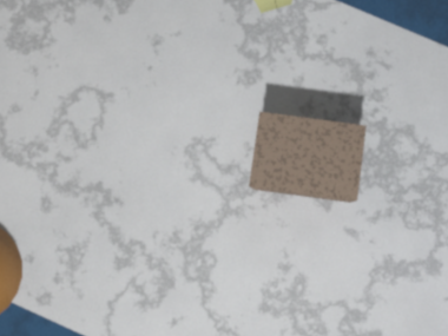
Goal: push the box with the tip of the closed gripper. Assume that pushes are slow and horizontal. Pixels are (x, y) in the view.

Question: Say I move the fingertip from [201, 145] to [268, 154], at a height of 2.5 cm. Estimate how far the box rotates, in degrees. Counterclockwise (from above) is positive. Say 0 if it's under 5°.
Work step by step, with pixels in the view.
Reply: In the view, it goes mostly right.
The center of mass is at [307, 159].
The push's line passes through the center of mass.
Pushing right, through the center of mass, slides it with almost no turn.
Answer: 0
